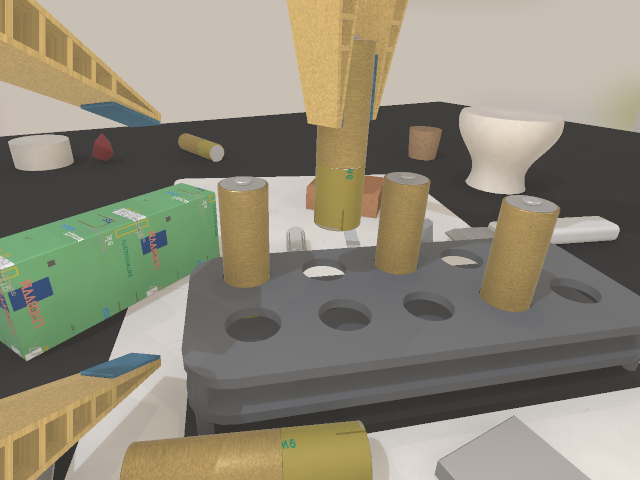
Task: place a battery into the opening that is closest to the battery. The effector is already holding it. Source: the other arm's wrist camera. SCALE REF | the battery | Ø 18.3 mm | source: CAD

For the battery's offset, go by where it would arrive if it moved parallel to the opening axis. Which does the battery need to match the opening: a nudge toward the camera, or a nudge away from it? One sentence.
It needs a nudge away from the camera.
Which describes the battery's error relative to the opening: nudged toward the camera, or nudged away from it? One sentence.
It's nudged toward the camera.
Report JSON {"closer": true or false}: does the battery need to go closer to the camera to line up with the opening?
{"closer": false}
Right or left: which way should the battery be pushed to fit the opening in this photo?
It should be pushed to the left.
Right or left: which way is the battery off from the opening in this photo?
It's off to the right.
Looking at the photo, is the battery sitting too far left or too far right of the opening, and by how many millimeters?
Too far right, 4 mm
